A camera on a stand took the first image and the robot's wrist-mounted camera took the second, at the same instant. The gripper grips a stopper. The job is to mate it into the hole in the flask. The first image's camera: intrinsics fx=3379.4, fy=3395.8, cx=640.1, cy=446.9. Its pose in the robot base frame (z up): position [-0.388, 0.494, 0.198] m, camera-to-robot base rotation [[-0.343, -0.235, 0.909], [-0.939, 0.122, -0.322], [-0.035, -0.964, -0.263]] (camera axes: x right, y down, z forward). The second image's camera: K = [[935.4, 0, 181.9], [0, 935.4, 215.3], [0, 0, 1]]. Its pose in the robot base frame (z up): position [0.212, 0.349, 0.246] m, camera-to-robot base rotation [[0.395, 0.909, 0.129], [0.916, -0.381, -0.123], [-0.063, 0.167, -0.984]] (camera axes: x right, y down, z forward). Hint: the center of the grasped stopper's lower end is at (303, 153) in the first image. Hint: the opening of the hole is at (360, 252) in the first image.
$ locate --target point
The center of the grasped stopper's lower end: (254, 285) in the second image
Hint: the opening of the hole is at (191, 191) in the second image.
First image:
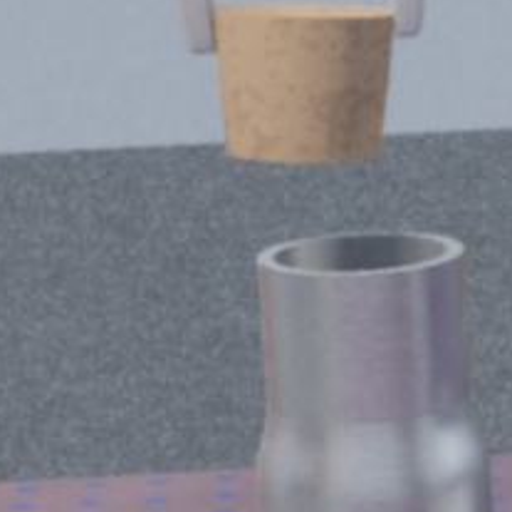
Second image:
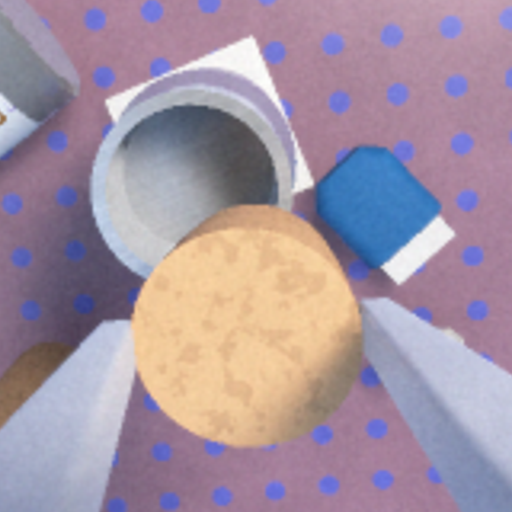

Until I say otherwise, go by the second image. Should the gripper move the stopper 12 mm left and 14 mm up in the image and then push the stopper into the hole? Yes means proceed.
No. Swing the stopper's rear end 4° right and 4° up in the image, pivoting on its leading end. Then make that move, and slide it straight in.
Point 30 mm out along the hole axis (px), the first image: (351, 98)
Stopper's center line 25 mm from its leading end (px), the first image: (304, 24)
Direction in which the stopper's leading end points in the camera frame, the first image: [-0.03, 0.98, 0.20]
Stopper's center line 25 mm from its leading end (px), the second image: (246, 334)
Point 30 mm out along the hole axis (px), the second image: (181, 217)
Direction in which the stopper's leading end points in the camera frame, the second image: [0.12, -0.23, 0.96]
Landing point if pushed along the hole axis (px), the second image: (253, 264)
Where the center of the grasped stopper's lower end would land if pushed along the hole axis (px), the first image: (308, 239)
